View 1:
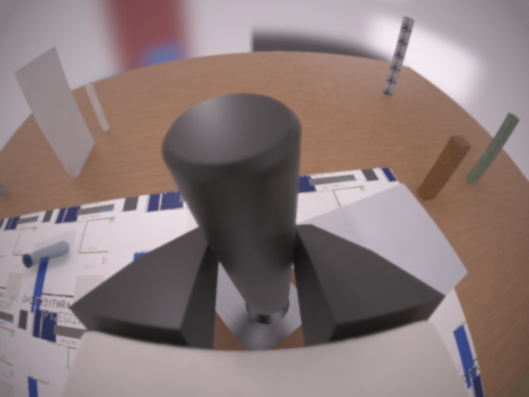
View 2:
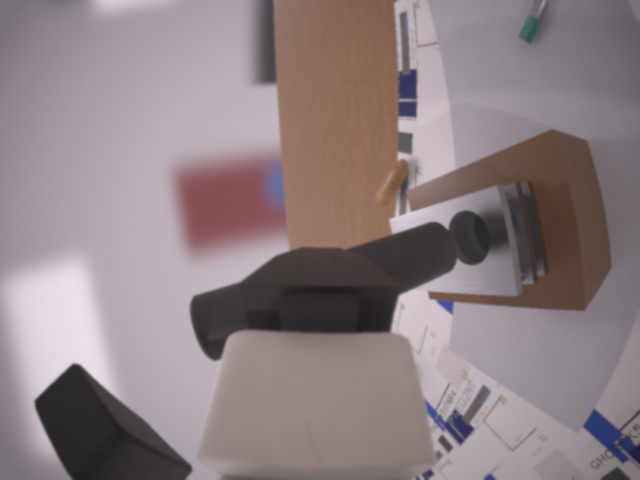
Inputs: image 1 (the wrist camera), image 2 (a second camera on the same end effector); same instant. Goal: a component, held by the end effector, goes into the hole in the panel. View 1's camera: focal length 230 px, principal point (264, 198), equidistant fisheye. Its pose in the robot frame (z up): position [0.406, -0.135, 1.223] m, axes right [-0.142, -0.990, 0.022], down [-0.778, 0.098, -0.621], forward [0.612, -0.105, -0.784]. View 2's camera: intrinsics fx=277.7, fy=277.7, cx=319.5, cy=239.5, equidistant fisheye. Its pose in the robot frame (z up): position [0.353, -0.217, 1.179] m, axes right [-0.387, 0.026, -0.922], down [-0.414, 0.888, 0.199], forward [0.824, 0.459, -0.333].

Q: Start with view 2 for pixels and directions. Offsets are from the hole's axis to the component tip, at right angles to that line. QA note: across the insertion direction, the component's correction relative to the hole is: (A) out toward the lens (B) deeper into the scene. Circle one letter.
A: A
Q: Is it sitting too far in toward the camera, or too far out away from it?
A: Too far out away from it
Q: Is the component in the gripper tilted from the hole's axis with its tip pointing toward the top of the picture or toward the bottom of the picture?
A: Up
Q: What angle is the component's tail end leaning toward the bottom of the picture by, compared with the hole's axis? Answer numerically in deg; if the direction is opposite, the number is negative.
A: 4
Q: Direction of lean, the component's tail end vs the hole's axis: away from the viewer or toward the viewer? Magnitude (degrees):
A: Away, 4°
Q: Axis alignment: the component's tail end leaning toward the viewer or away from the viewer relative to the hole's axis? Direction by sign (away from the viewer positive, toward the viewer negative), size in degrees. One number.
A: 4
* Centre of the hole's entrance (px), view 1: (267, 303)
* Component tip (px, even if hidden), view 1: (266, 294)
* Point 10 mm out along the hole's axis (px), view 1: (267, 300)
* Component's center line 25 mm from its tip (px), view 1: (264, 283)
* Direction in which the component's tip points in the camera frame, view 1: [0.07, 0.62, 0.78]
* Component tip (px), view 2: (440, 246)
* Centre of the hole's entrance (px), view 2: (467, 238)
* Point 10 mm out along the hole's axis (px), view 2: (457, 241)
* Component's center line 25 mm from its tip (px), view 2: (405, 260)
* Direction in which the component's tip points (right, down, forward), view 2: [0.92, -0.27, 0.28]
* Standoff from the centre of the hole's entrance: 23.3 mm
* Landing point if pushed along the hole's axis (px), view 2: (465, 238)
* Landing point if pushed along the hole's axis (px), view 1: (265, 301)
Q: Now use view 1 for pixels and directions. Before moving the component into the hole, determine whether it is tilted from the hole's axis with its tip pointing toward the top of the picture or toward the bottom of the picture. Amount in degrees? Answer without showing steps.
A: 0°
